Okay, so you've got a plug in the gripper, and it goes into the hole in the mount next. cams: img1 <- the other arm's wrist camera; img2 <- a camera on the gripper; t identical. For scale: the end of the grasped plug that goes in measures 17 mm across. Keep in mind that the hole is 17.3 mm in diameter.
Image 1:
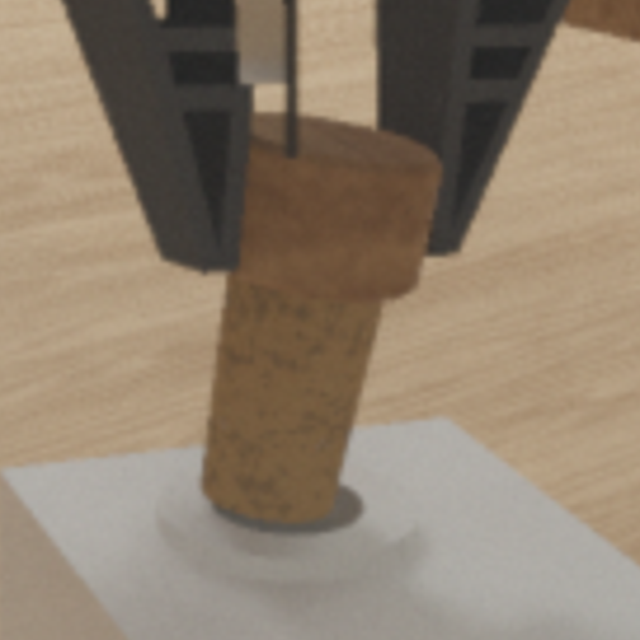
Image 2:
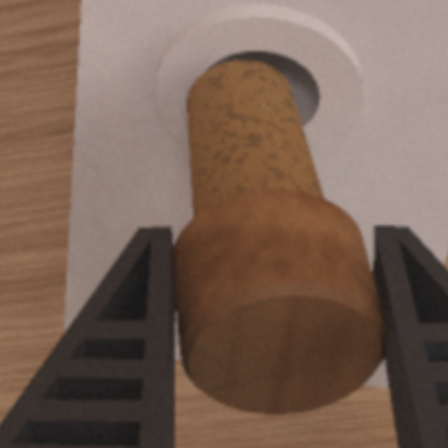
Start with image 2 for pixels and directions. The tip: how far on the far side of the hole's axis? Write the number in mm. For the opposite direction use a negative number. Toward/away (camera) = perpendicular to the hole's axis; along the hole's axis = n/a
0
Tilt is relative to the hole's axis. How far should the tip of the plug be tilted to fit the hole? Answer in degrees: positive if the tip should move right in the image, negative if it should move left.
+8°
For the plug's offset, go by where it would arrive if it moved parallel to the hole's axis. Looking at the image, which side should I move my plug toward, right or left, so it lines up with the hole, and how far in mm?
Right, 3 mm
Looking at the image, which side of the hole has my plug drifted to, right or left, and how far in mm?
Left, 3 mm
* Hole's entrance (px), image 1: [287, 502]
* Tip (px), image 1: [265, 496]
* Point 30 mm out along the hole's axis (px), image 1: [302, 247]
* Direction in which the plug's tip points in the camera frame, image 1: [-0.18, 0.95, 0.26]
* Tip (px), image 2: [239, 99]
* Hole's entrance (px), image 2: [258, 96]
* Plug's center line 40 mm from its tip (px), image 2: [283, 347]
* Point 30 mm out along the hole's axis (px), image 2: [258, 268]
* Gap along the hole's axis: 1 mm
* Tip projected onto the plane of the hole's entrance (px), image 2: [239, 94]
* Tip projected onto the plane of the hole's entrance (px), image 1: [265, 505]
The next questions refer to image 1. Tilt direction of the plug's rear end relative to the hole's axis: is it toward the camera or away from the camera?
Away
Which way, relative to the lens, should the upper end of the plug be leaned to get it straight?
Toward the lens
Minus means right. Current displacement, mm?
2 mm
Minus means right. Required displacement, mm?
-2 mm
